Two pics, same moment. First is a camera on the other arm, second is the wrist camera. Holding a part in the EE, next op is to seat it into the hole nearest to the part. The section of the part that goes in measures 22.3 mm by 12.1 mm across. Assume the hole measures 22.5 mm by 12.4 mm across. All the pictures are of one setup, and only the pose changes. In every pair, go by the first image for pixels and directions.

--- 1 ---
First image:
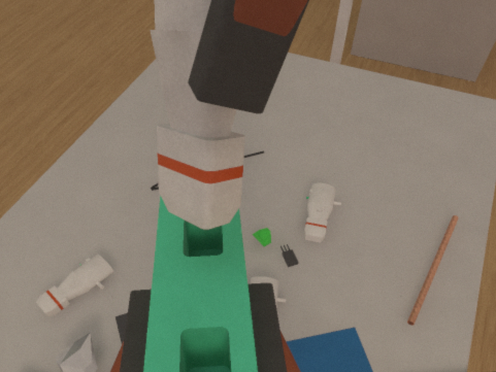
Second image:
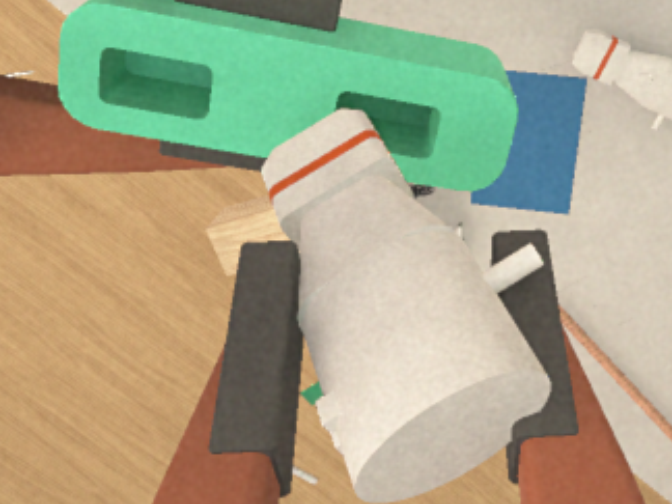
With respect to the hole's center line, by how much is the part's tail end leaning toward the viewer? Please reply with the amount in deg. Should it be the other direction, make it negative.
-18.5
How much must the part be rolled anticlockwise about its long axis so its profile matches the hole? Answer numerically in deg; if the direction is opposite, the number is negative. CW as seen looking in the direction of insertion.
-38.5
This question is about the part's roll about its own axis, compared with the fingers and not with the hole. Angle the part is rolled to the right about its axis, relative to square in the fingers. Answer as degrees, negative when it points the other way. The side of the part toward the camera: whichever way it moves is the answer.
23.1
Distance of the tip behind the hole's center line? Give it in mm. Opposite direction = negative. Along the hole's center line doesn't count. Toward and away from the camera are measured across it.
-13.2
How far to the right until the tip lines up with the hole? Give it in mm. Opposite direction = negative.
0.9
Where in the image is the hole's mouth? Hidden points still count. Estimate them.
(202, 230)
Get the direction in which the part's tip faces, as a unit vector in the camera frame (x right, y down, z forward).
[-0.05, 0.90, 0.44]

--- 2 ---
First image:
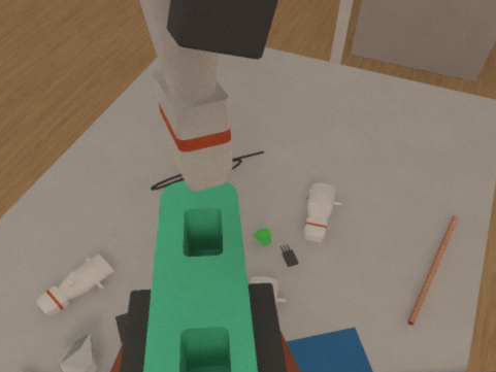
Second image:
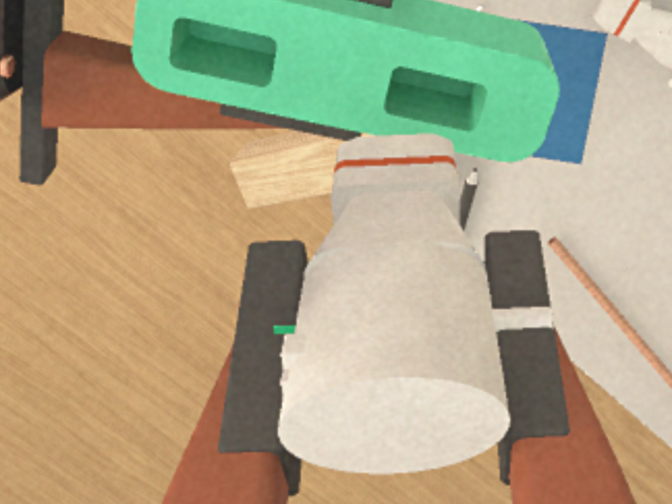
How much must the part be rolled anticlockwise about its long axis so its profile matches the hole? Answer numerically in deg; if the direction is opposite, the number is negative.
-15.9
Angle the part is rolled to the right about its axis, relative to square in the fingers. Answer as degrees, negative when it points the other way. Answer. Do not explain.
0.0
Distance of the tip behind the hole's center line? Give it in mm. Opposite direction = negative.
-8.5
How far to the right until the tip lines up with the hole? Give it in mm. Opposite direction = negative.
-0.5
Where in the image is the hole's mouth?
(202, 230)
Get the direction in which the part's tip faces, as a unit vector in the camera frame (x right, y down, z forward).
[0.05, 0.71, 0.70]

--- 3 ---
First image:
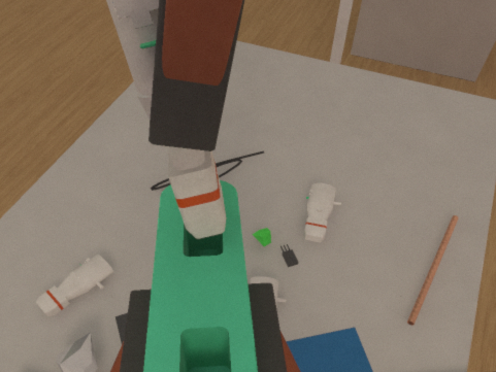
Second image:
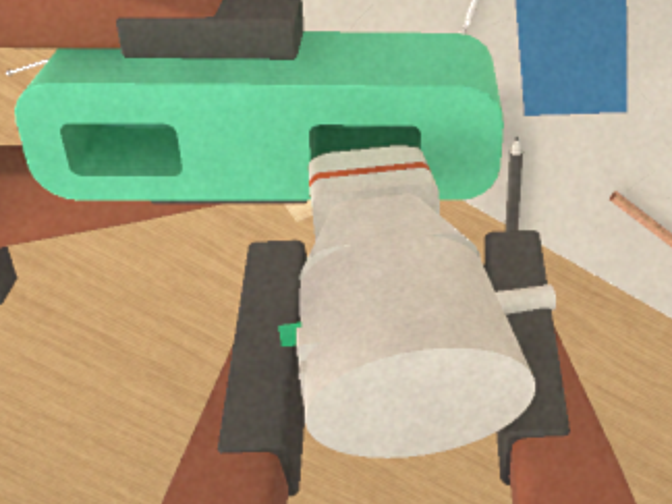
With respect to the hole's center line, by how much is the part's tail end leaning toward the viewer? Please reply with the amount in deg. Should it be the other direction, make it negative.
-8.5
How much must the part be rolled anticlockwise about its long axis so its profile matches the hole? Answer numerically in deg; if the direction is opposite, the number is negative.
-2.8
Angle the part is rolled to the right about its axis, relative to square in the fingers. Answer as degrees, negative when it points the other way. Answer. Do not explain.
0.7
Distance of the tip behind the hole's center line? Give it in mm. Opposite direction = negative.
0.0
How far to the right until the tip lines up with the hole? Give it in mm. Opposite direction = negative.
-2.0
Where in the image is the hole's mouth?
(202, 230)
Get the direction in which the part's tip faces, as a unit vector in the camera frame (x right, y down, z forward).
[0.21, 0.78, 0.59]

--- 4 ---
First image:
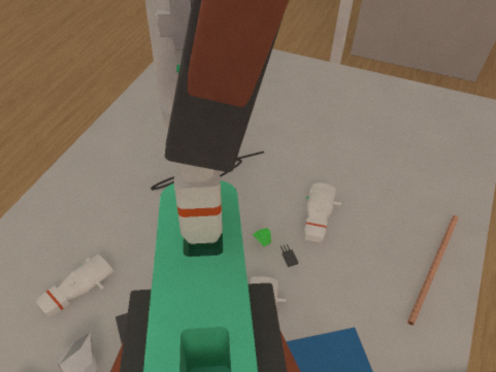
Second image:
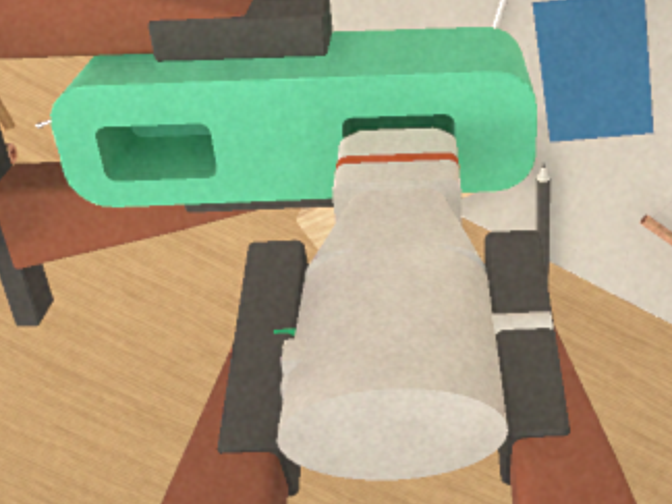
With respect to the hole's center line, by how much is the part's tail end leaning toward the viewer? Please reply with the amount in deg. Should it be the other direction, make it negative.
0.0
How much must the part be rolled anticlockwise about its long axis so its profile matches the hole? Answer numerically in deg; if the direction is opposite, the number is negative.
0.0
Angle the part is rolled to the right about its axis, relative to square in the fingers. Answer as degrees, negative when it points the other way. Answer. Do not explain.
0.0
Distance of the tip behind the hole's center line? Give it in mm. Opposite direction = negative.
0.0
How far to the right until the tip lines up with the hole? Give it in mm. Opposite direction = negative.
0.0
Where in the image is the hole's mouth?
(202, 230)
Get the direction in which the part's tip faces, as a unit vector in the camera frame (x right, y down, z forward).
[0.01, 0.71, 0.70]

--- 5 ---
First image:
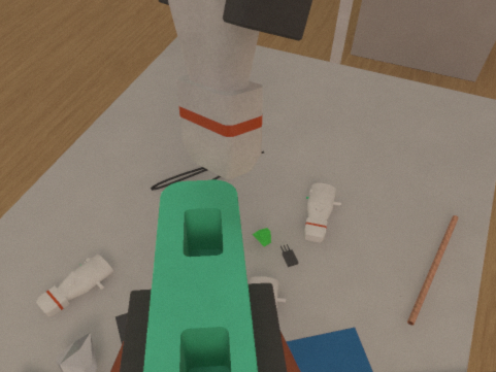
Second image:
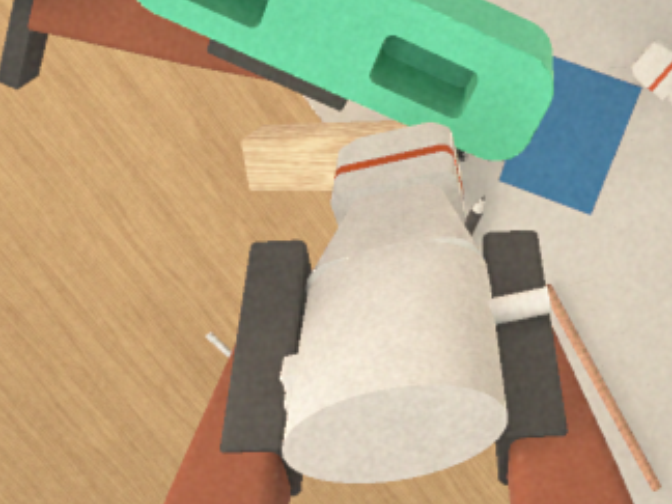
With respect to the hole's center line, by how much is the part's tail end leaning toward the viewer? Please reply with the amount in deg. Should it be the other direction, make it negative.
-8.3
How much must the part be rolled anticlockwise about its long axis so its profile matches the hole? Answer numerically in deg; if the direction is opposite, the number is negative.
-36.8
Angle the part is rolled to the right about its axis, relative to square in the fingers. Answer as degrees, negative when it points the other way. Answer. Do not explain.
11.6
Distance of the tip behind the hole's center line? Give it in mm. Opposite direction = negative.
0.9
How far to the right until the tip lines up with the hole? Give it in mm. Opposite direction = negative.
-6.8
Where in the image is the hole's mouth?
(202, 230)
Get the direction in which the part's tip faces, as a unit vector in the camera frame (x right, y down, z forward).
[0.02, 0.80, 0.60]
